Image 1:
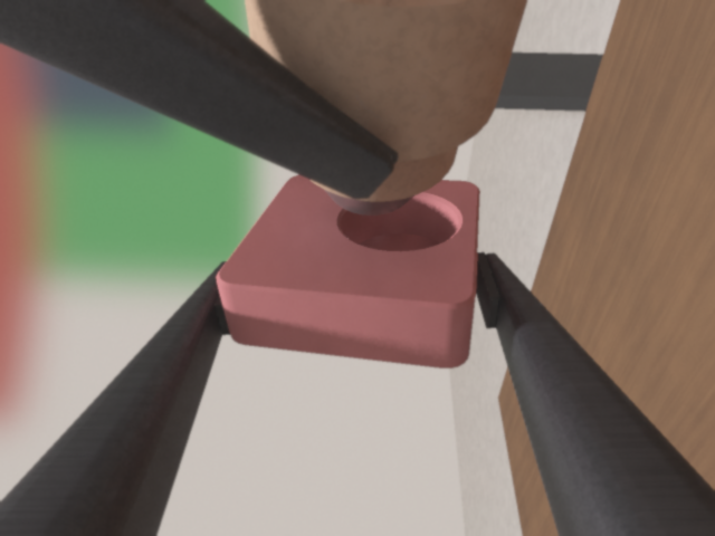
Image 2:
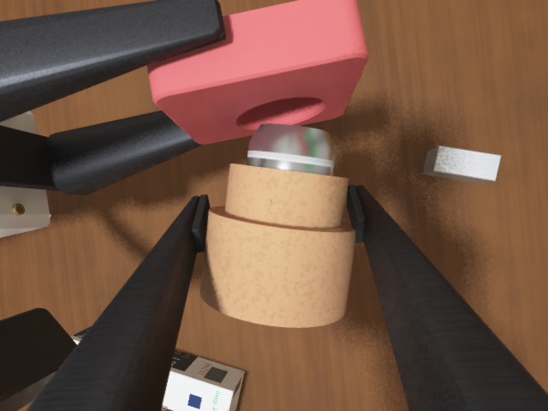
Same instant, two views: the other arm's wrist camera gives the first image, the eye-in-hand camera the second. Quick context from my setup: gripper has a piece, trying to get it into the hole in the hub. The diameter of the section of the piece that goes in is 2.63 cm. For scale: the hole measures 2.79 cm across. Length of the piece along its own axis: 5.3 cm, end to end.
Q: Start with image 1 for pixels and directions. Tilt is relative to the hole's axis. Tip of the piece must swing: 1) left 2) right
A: 2

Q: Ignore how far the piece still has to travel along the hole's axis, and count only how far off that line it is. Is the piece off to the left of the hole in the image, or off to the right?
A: It's off to the left.

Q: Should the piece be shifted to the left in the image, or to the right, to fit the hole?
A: It should be shifted to the right.

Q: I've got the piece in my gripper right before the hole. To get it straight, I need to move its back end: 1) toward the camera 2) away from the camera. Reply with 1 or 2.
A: 2

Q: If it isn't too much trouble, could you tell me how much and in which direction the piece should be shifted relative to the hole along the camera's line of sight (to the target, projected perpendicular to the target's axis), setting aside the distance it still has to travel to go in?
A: 4 mm toward the camera

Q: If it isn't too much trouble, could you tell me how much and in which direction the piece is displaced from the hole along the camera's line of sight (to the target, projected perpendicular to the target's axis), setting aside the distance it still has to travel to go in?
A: 4 mm away from the camera

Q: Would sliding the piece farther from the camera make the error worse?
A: Yes
